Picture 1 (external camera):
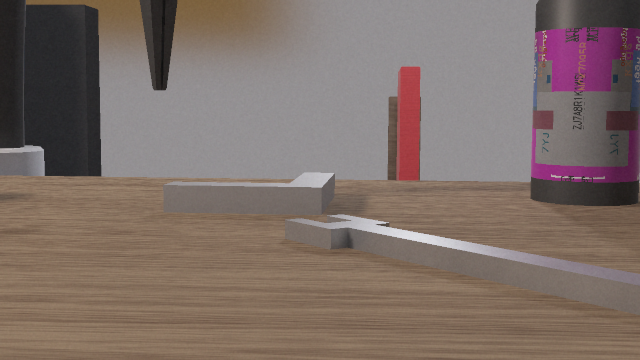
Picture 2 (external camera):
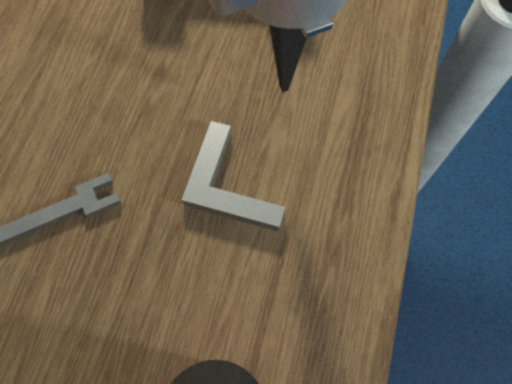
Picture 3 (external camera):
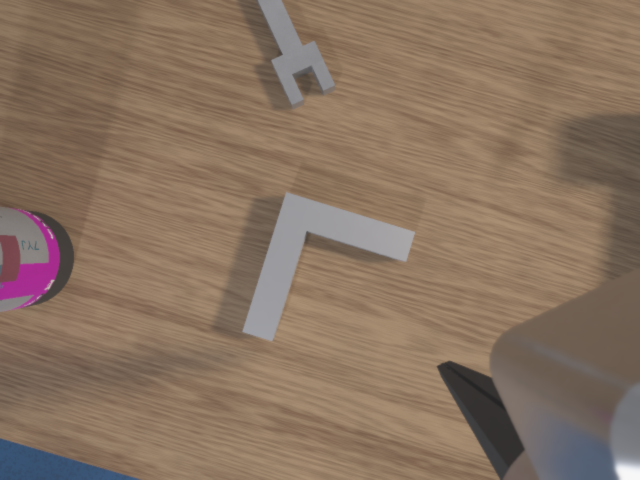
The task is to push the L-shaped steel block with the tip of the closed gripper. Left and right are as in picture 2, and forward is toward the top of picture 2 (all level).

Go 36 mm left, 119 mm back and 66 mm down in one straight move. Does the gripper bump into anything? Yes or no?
Yes
